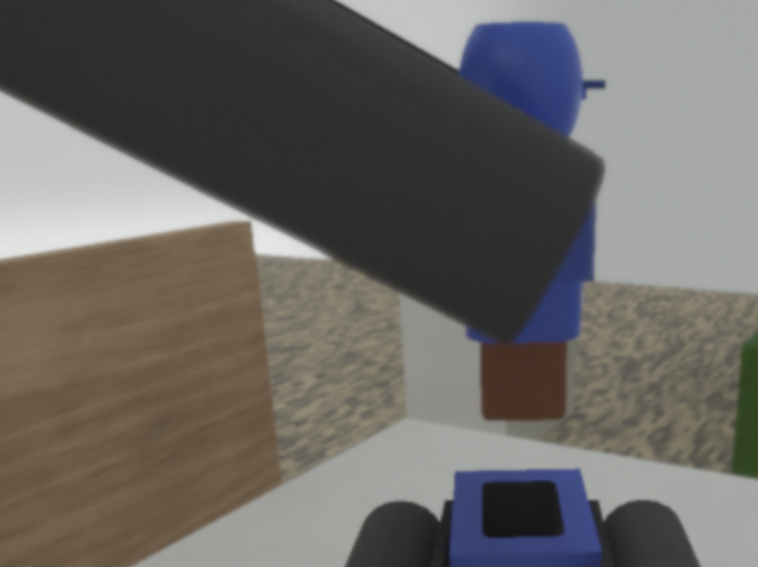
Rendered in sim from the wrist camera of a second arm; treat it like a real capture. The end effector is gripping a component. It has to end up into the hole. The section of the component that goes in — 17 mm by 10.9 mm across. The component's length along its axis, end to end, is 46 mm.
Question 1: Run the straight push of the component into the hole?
Yes. It's lined up and straight, so guide it straight in.
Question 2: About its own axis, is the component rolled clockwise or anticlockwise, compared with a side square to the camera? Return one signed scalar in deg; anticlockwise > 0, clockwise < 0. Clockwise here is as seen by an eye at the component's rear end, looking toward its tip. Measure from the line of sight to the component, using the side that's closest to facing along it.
3
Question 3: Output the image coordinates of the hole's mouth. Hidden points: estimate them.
[521, 507]
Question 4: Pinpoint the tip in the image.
[521, 398]
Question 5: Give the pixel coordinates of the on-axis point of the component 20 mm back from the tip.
[520, 251]
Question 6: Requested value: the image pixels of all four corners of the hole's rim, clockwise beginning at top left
[481, 481], [555, 480], [566, 536], [482, 538]
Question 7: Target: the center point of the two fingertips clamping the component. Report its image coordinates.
[536, 212]
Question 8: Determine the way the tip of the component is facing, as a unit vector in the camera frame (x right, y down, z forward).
[0.01, 0.93, 0.38]
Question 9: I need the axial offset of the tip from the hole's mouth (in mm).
16.6
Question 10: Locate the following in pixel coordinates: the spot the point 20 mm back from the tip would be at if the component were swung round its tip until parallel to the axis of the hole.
[520, 251]
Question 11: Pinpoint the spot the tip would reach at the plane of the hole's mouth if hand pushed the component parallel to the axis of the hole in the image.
[521, 507]
